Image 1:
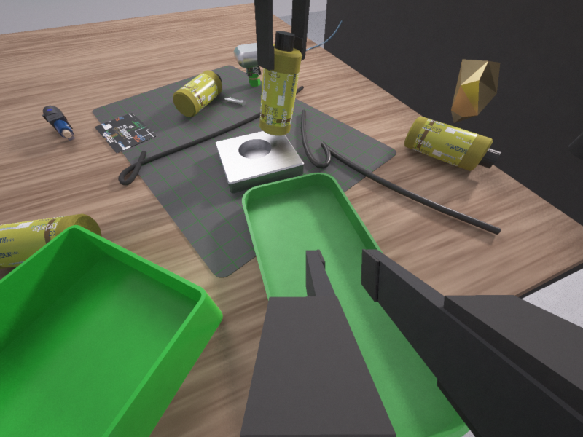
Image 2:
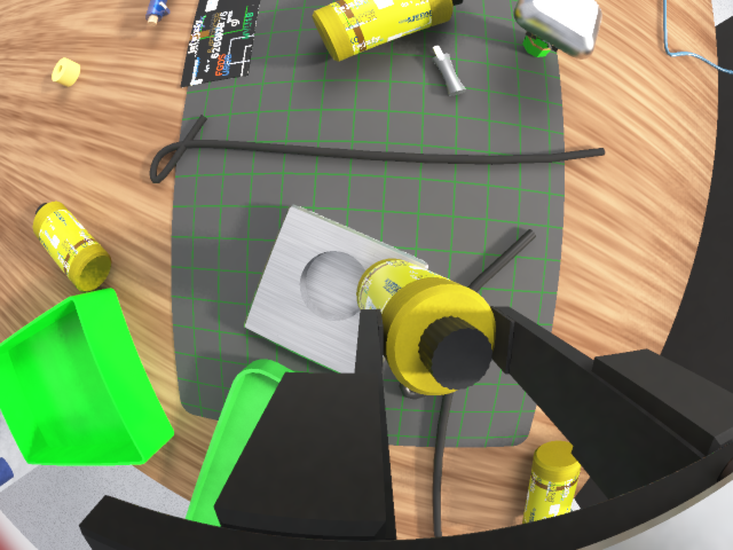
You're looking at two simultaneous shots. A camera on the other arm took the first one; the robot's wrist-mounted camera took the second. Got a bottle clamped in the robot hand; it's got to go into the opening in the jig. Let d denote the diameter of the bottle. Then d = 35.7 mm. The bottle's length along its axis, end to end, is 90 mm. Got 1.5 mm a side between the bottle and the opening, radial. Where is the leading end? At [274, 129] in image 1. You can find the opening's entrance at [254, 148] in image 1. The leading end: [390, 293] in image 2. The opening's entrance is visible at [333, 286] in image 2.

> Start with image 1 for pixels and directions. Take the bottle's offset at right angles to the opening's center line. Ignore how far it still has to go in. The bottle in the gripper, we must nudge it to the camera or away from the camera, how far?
To the camera, 17.5 mm.

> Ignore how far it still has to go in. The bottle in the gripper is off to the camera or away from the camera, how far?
Away from the camera, 17.5 mm.

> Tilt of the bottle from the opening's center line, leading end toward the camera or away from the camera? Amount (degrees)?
6 degrees toward

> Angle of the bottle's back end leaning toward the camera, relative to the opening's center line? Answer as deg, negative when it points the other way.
-6

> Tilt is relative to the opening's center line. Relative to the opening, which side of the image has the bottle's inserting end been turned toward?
Left

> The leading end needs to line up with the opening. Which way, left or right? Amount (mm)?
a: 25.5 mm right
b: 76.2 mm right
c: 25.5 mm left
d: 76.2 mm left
c

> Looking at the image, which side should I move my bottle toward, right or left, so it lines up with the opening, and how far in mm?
Left, 25.5 mm

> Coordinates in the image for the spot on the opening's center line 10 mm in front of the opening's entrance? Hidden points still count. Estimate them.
[253, 140]

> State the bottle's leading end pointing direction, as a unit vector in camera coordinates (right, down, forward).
[-0.16, 0.69, 0.71]

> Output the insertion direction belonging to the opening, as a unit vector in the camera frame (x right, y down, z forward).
[0.02, 0.60, 0.80]

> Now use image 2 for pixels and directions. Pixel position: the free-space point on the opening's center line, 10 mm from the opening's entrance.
[330, 289]

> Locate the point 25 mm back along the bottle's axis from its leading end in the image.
[403, 304]

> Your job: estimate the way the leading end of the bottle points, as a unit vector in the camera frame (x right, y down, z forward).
[-0.14, -0.15, 0.98]

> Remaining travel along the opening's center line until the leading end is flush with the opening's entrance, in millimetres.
11.0 mm

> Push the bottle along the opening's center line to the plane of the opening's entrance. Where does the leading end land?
[390, 289]

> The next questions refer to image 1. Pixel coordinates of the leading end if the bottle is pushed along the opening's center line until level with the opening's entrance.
[275, 137]

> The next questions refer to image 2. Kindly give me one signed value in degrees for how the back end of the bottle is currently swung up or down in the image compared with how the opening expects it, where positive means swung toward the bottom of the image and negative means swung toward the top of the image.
+2°

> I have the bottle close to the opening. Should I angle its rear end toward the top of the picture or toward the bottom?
Top
